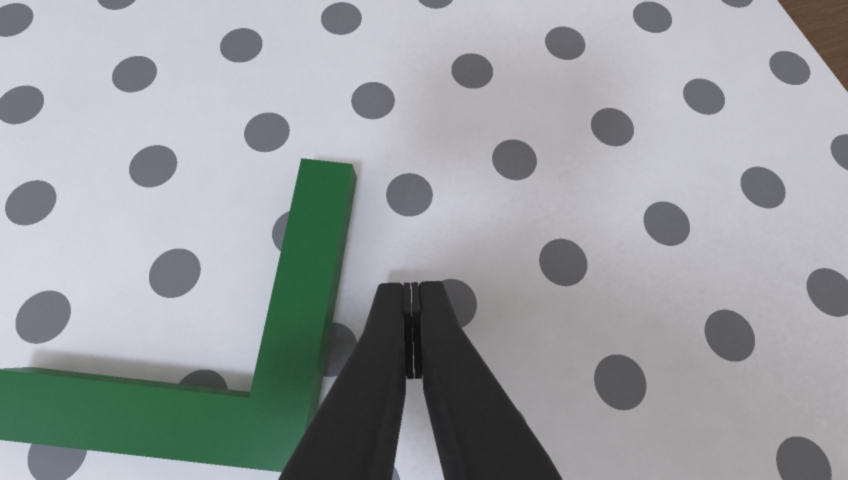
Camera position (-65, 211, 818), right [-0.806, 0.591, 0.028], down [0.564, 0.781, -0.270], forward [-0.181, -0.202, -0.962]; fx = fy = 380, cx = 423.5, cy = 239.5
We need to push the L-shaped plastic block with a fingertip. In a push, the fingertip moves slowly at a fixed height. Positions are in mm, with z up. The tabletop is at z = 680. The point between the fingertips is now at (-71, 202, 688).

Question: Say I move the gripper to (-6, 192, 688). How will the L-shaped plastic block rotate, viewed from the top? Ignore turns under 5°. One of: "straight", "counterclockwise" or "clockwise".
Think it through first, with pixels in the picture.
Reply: The push goes from (411, 312) to (224, 409).
In the picture, it goes mostly left.
The center of mass is at (229, 347).
The push's line passes below the center of mass.
Pushing left, below the center of mass, turns it clockwise.
Answer: clockwise

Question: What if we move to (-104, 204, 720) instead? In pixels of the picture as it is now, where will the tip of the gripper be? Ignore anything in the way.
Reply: (513, 236)

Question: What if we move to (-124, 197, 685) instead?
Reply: (519, 218)
